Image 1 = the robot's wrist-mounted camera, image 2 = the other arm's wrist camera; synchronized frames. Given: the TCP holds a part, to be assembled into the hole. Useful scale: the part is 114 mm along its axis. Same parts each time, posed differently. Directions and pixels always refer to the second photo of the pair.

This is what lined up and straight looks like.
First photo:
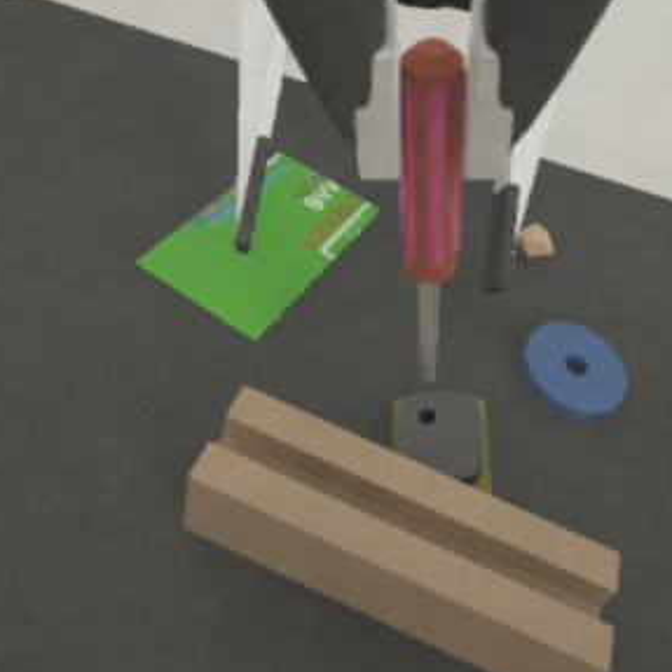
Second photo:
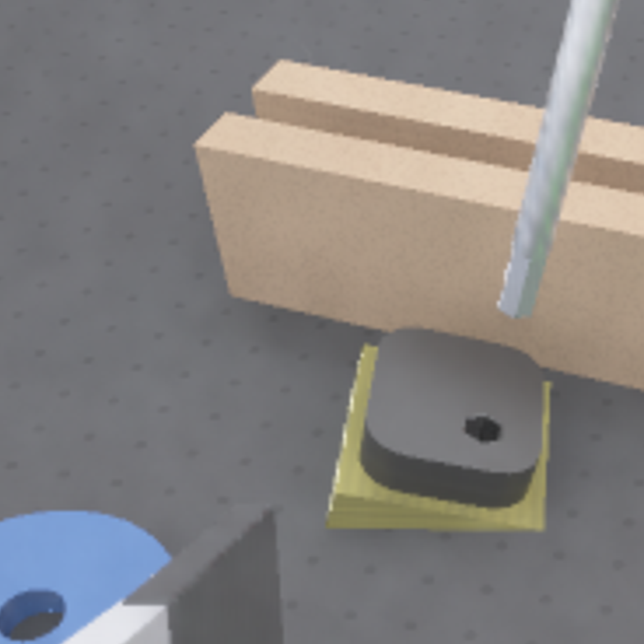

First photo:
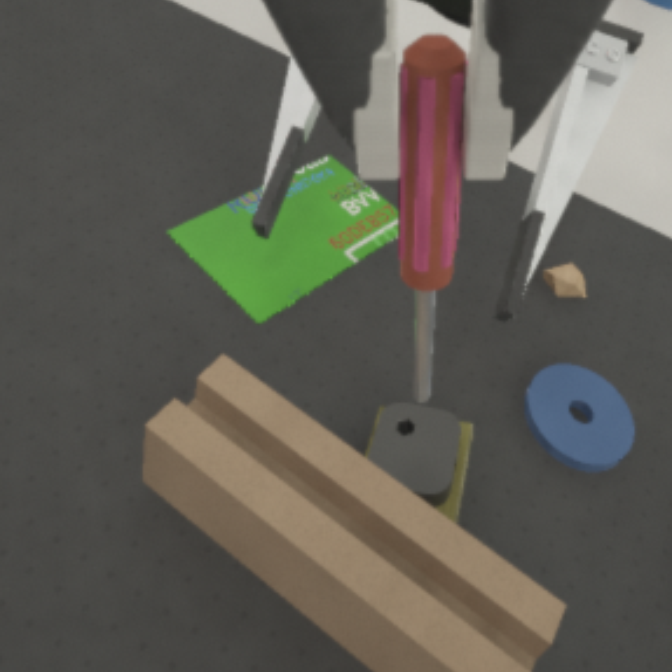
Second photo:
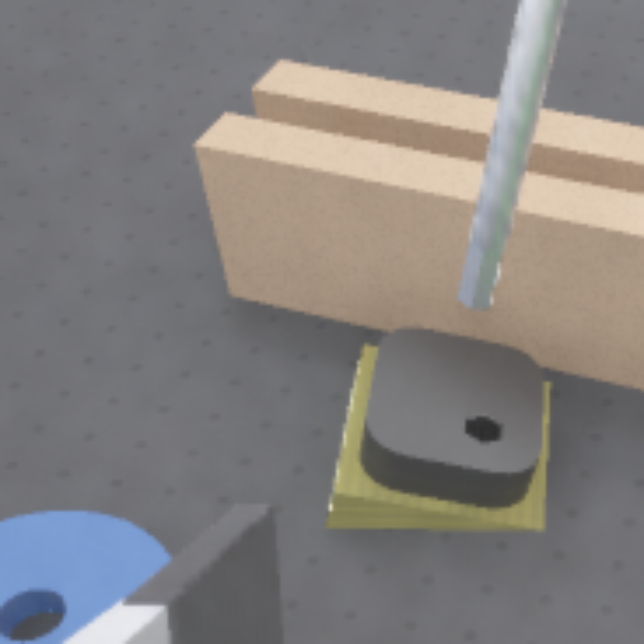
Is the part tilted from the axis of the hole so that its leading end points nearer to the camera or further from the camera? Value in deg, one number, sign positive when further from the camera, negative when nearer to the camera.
1
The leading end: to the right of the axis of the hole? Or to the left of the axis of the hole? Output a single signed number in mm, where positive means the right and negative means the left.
-5.6
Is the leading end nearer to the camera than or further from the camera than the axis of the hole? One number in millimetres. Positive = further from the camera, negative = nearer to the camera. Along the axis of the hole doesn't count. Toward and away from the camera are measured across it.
2.1
